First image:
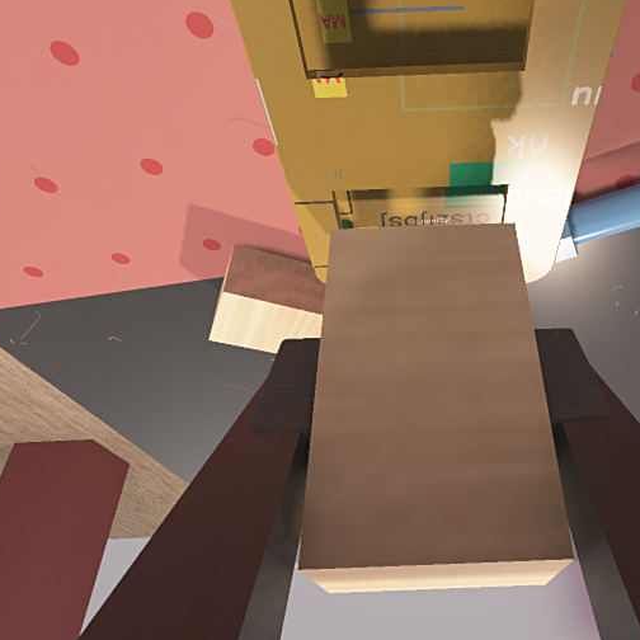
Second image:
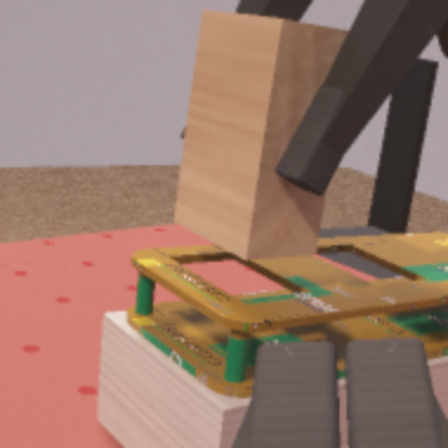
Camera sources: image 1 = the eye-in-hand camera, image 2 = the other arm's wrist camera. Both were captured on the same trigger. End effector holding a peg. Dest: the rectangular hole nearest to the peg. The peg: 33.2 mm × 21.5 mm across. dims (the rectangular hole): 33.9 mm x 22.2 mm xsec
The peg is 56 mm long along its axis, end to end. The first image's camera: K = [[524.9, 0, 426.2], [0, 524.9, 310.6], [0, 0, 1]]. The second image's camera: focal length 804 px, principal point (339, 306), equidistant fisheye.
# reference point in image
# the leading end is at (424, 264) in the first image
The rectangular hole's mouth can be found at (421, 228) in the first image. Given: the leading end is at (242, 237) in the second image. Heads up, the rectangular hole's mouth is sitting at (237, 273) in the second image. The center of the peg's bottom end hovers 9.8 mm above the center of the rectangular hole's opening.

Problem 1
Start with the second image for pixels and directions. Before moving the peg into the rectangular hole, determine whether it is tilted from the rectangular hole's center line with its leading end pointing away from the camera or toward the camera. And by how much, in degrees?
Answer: 0 degrees
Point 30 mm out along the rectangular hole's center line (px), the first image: (426, 353)
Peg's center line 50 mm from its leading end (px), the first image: (435, 533)
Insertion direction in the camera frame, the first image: [-0.03, -0.82, 0.57]
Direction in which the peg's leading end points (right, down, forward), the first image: [-0.03, -0.82, 0.57]
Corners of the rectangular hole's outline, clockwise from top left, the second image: (167, 256), (235, 251), (310, 291), (239, 299)
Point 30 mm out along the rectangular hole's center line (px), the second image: (253, 160)
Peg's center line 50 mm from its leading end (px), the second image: (272, 42)
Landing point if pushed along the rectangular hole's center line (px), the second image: (237, 273)
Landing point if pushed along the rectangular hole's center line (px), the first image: (423, 228)
